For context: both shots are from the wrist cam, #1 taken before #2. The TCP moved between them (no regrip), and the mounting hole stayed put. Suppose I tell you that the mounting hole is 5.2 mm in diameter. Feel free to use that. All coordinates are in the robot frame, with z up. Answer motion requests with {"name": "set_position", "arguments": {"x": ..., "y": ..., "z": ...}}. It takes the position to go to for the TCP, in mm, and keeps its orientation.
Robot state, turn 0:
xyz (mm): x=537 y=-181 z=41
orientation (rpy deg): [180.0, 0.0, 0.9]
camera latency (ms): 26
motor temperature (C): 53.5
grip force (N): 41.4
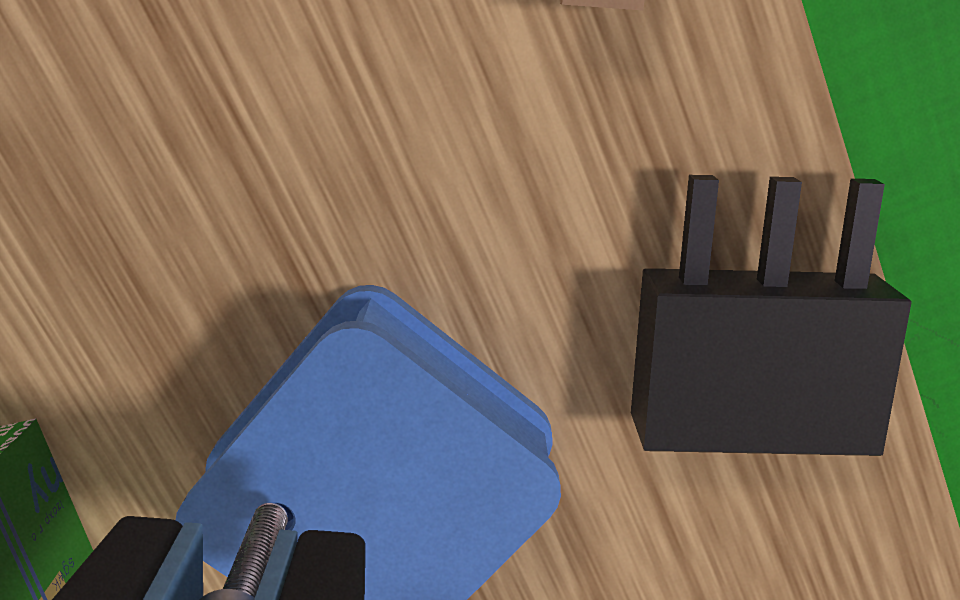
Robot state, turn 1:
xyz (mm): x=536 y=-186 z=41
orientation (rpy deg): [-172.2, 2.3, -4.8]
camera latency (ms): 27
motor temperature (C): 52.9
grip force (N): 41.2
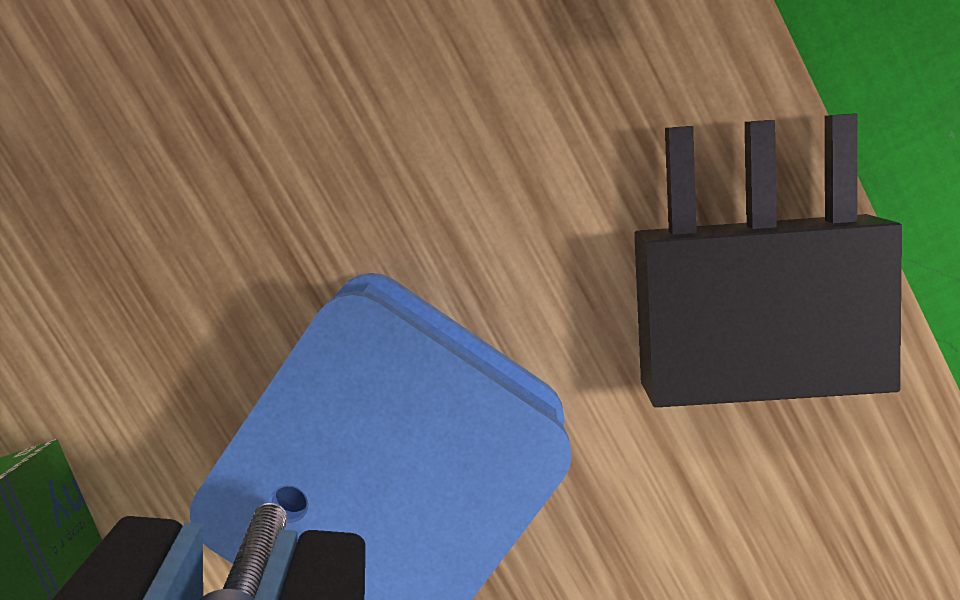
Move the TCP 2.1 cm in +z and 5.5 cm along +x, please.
{"name": "set_position", "arguments": {"x": 591, "y": -186, "z": 62}}
